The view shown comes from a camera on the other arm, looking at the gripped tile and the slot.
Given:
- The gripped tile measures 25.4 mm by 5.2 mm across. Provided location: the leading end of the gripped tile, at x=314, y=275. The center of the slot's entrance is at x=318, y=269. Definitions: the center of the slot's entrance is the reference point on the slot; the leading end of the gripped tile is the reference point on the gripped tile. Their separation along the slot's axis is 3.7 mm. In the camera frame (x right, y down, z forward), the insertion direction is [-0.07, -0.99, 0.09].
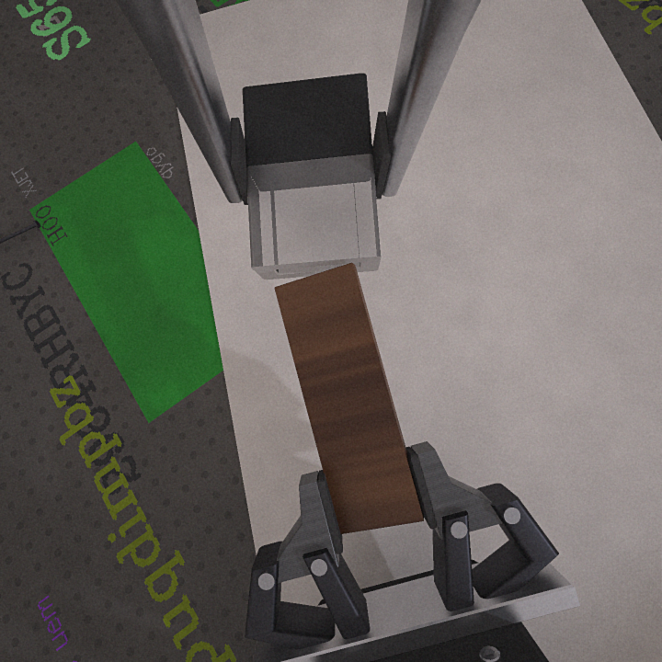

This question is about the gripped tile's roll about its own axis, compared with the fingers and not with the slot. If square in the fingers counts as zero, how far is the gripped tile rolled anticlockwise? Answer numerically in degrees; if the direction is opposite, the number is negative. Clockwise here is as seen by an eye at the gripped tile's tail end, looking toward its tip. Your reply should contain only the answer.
13

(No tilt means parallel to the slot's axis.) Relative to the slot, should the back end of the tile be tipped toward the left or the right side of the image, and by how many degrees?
Toward the left side, 11 degrees

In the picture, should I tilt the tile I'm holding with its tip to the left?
No

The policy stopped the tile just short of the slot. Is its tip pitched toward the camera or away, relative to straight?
Its tip is pitched toward the camera.

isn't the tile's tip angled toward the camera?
yes

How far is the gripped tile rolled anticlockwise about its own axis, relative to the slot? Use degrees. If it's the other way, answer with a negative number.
10

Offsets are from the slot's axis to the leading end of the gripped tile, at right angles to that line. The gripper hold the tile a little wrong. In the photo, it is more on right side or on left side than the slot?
Left side

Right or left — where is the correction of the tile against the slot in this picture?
Right

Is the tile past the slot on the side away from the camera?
No

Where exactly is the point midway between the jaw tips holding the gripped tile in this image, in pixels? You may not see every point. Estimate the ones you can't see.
x=365, y=462

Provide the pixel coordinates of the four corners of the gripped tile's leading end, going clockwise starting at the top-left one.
x=274, y=287, x=352, y=262, x=355, y=264, x=279, y=288

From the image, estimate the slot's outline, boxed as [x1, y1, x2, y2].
[274, 262, 360, 274]

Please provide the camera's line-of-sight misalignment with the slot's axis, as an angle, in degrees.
77°

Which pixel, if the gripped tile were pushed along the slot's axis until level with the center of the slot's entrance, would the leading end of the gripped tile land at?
x=313, y=264

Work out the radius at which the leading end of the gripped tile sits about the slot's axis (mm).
6.7 mm
